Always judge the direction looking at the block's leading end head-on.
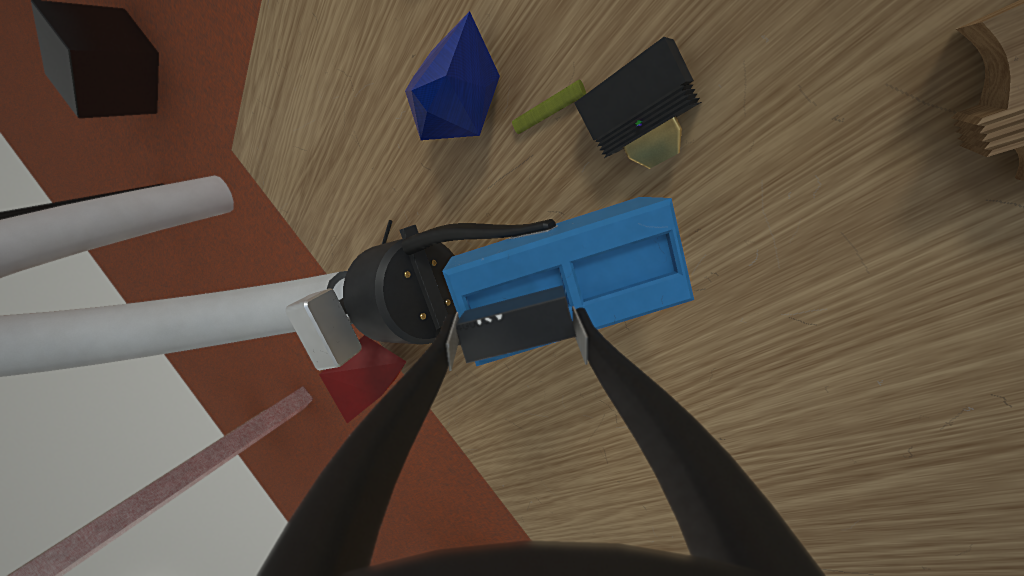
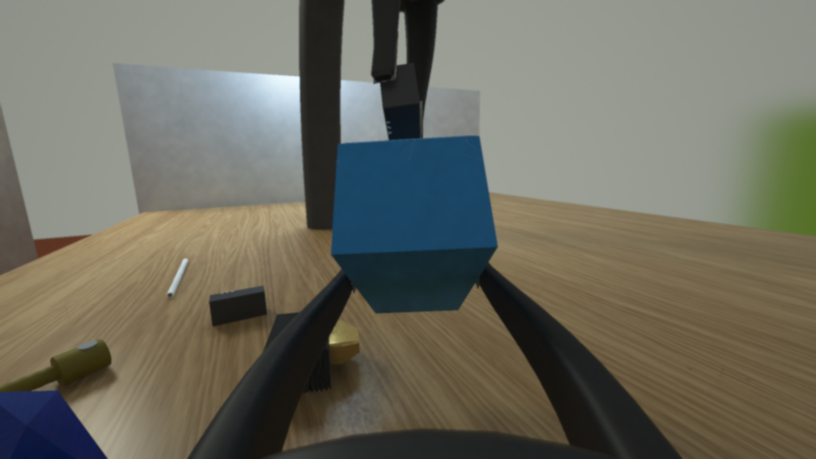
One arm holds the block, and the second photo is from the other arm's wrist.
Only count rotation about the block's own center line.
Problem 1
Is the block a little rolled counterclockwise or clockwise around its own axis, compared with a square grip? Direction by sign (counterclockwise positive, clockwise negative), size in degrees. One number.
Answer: -12.8
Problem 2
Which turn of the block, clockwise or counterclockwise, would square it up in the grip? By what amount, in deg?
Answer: 12.8 degrees counterclockwise
